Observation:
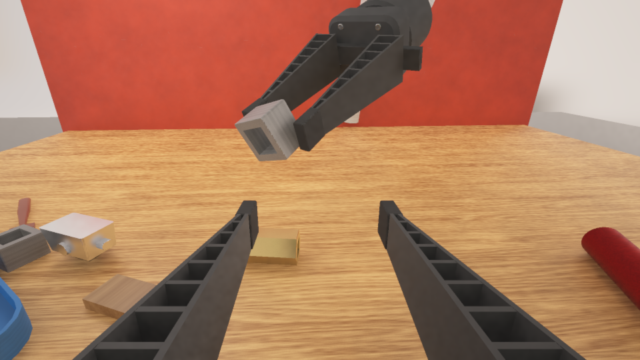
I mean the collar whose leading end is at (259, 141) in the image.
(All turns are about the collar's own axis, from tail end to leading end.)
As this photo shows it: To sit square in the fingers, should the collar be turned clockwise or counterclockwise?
clockwise
